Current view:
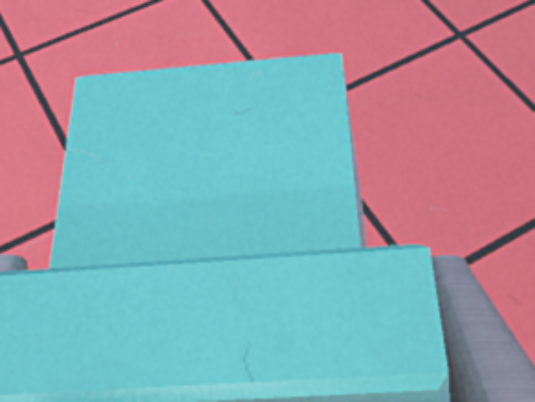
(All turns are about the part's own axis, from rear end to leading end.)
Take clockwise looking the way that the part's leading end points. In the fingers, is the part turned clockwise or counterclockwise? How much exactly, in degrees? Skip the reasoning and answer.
7.7 degrees counterclockwise
